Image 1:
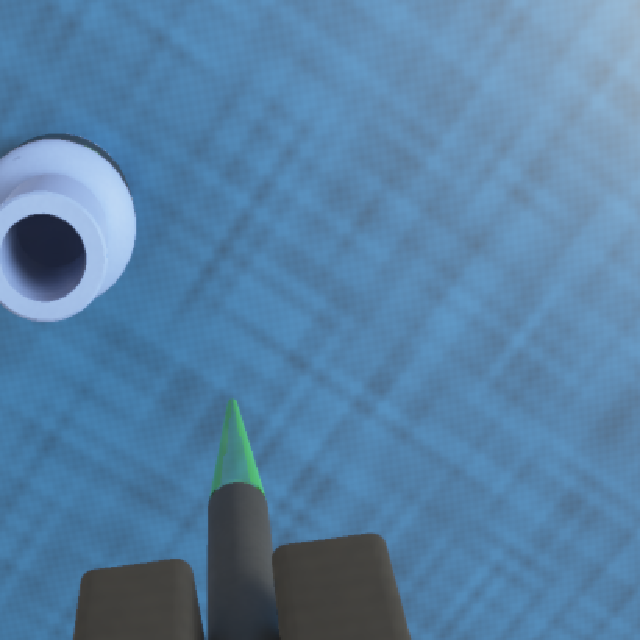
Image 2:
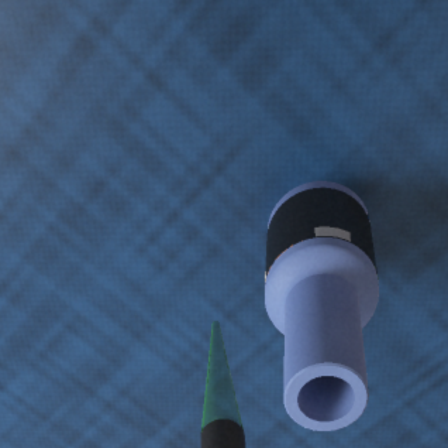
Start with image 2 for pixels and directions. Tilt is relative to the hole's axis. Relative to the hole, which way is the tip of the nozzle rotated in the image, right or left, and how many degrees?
Left, 5 degrees

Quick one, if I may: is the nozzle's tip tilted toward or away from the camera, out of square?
Away

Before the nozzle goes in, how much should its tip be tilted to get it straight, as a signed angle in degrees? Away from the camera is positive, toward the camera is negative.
-4°

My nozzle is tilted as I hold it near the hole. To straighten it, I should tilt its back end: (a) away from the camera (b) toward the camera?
a

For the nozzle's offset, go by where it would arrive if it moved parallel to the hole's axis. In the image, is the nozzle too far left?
Yes

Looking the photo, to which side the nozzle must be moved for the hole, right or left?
Right

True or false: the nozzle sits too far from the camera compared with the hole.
False

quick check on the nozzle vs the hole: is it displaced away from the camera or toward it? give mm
toward the camera, 21.9 mm

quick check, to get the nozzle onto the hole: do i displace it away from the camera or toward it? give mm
away from the camera, 21.9 mm
